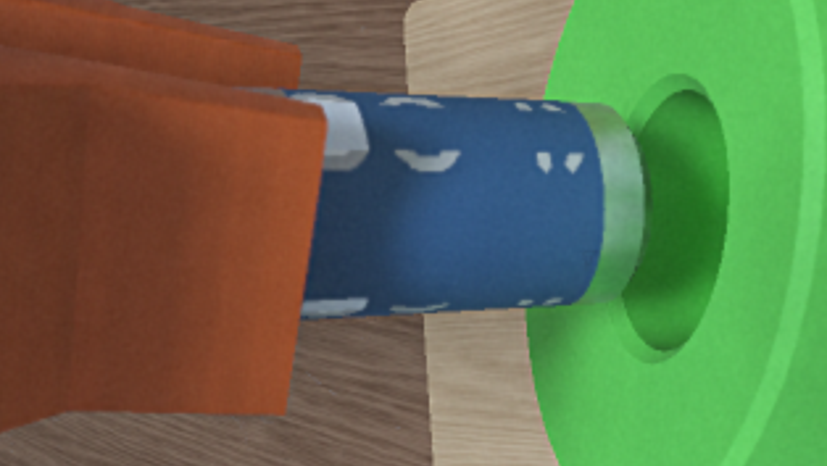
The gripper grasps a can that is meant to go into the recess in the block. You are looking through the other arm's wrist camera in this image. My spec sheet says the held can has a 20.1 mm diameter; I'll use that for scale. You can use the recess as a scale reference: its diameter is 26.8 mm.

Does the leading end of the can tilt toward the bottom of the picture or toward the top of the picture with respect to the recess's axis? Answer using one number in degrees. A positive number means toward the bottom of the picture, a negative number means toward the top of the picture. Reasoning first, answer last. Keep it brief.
Leading end at [615, 204]
20 mm back along its center line: [424, 205]
If it were straight, that would be at [421, 181]
The difference has a component of 23.2 px toward the bottom of the picture
At about 10.73 px/mm, that's 23.2 / 10.73 = 2.2 mm
Its rear end leans asin(2.2 / 20) = 6° that way, so its leading end points toward the top of the picture
=> -6
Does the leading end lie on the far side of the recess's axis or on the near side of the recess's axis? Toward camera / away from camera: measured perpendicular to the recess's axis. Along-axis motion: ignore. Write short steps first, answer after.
Leading end at [615, 204], recess at [657, 220]
Gap along the axis ≈ 4.0 mm
Pushed straight in, it lands at [649, 208]
Its miss has a component of 8.7 px to the far side
Scale that way ≈ 4.12 px/mm
Offset = 8.7 / 4.12 = 2.1 mm
=> Far side
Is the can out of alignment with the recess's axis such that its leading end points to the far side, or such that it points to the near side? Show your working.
If it were straight, the can would be seen about 67° from end-on
It's seen about 63° from end-on
Its rear end leans 67 - 63 = 4° to the near side, so its leading end points to the far side
=> Far side
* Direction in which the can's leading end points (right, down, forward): [0.87, -0.08, 0.48]
